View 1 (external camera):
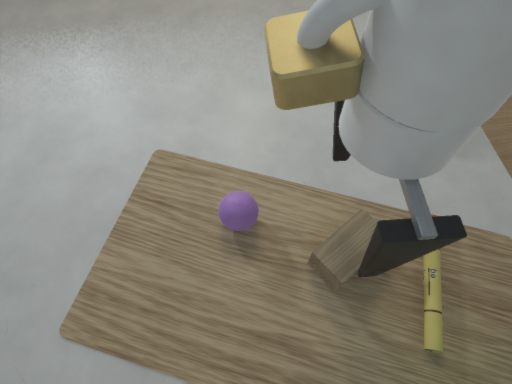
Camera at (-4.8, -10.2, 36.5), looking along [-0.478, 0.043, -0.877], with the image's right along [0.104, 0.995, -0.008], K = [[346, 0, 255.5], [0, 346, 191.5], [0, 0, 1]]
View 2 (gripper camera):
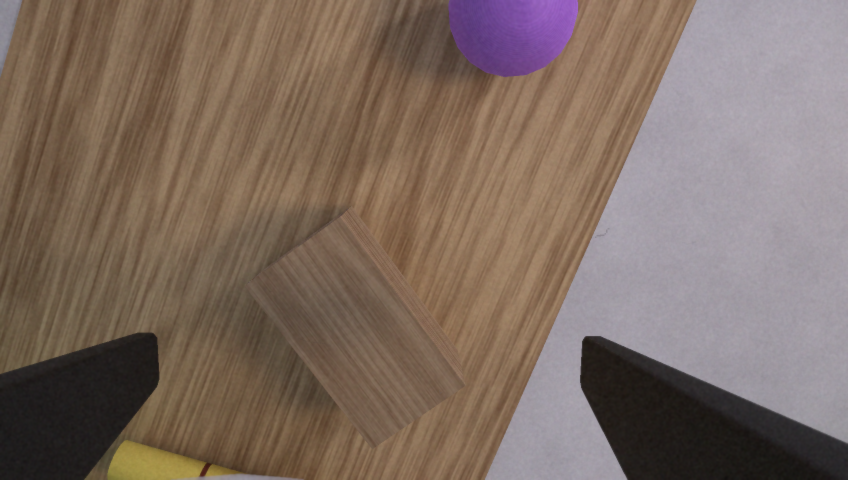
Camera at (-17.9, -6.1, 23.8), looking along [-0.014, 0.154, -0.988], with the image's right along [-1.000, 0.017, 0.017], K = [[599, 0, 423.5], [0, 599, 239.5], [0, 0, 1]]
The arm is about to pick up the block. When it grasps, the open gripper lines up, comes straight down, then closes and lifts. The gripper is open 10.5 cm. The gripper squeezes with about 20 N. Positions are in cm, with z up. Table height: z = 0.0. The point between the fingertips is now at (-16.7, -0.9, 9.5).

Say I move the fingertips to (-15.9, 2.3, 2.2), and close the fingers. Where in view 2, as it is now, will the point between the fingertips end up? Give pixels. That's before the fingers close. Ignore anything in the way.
(365, 372)

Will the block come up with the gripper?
Yes.
